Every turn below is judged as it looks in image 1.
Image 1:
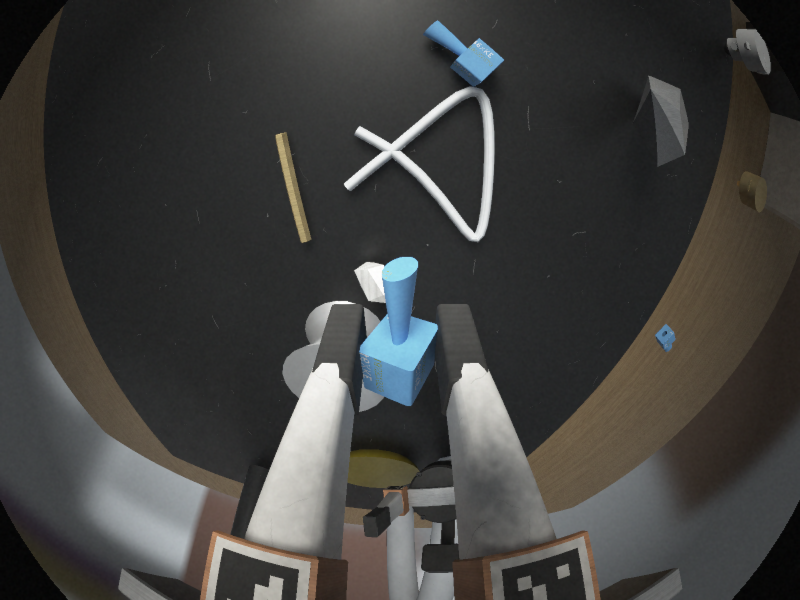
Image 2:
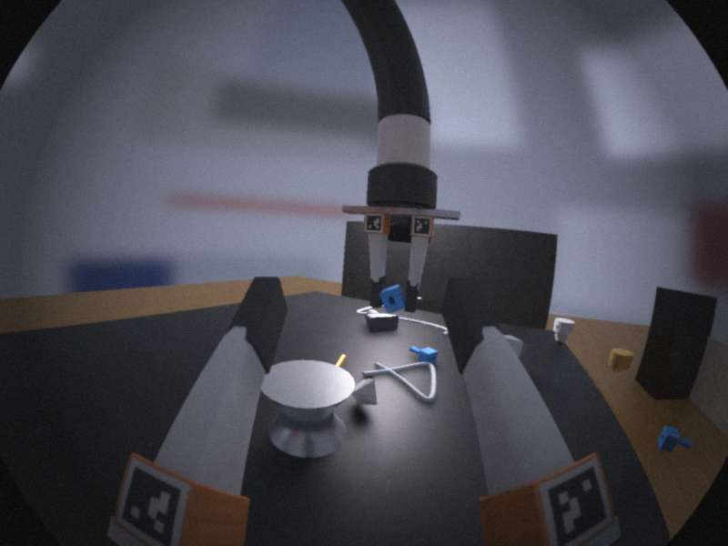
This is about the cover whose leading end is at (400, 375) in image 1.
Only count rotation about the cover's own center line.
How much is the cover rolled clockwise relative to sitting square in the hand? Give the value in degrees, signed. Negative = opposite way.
26.2
